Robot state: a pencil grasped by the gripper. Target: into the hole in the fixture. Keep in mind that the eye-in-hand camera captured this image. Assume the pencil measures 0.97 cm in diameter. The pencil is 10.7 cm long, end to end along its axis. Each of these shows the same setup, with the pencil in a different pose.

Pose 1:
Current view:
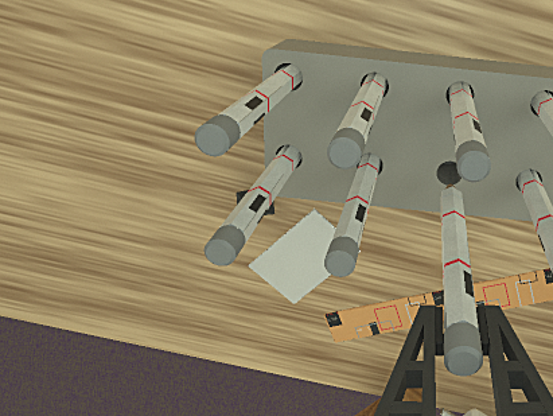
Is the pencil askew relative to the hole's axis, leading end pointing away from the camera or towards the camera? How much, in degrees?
0 degrees
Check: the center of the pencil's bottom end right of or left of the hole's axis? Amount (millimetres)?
0 mm
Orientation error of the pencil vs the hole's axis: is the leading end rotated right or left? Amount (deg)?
0 degrees
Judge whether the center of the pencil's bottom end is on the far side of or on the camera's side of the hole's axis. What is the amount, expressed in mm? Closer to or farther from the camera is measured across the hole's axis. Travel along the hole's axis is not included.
1 mm to the far side
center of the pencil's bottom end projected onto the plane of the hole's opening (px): [449, 174]
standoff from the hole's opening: 10 mm

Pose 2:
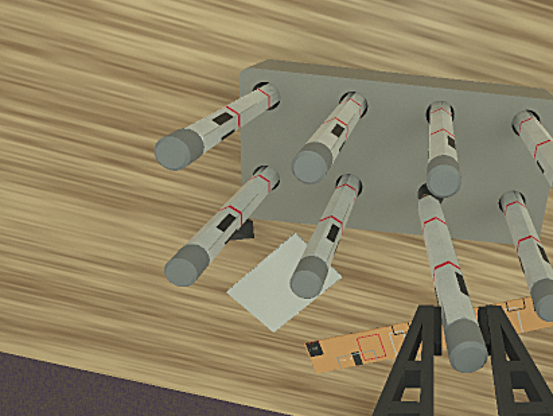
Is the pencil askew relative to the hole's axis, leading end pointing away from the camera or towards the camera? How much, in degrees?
0 degrees
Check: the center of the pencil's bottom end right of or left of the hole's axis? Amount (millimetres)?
3 mm left
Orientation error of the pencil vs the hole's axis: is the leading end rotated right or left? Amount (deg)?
7 degrees left
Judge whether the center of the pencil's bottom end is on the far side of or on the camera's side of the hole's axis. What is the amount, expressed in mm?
1 mm to the camera's side
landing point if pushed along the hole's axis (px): [425, 192]
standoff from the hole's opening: 2 mm

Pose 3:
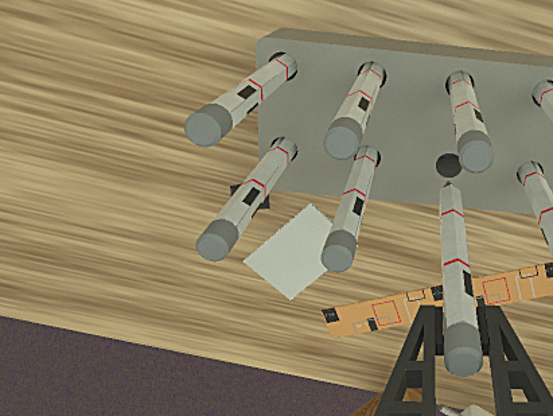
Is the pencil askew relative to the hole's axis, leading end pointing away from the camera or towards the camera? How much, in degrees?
0 degrees
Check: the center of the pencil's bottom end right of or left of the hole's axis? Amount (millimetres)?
1 mm left
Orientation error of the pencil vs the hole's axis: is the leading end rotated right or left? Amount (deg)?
0 degrees
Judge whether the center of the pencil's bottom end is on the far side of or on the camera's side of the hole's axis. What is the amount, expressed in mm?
5 mm to the far side
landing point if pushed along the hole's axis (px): [447, 176]
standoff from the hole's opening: 6 mm

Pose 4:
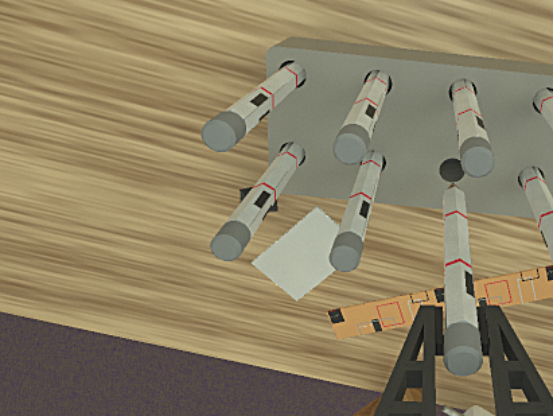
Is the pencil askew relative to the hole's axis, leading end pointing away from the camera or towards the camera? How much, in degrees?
0 degrees
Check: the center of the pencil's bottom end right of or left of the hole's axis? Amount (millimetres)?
0 mm
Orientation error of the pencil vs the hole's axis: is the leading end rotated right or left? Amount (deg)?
1 degree right
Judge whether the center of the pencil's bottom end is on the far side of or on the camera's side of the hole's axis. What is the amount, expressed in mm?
1 mm to the far side
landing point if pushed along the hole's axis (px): [451, 173]
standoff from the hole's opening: 12 mm

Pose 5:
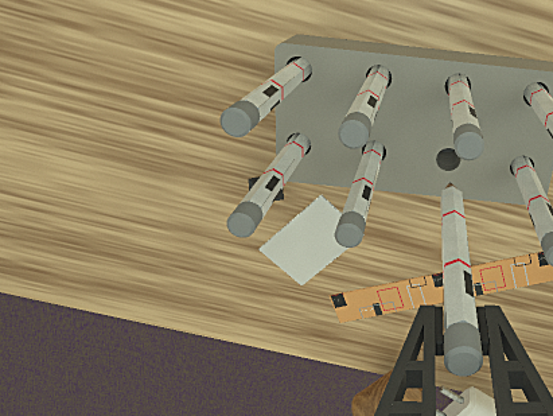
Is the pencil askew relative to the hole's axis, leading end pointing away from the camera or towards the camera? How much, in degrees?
0 degrees
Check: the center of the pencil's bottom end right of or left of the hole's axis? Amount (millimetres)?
0 mm
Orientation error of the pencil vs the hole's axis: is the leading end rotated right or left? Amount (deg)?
0 degrees
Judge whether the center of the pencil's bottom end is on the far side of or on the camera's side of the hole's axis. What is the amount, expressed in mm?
0 mm
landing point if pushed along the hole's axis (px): [448, 159]
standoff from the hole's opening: 28 mm

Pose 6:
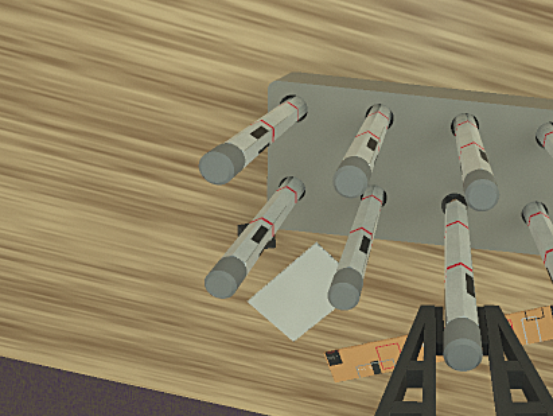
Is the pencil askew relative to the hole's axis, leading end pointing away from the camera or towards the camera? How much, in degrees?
1 degree away
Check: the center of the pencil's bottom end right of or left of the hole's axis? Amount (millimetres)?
1 mm right
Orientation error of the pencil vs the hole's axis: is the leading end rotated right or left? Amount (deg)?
1 degree right
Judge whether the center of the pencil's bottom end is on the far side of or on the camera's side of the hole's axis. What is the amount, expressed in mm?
4 mm to the camera's side
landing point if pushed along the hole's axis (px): [454, 197]
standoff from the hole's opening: 2 mm
